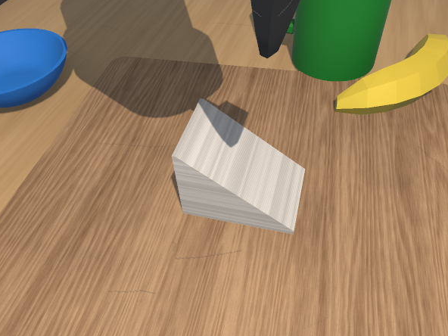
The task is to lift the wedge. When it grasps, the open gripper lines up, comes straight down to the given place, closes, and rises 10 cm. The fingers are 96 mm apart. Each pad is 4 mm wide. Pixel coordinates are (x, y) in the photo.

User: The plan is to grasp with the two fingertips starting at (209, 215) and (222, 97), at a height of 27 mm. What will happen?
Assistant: It's held firmly, and lifts cleanly.
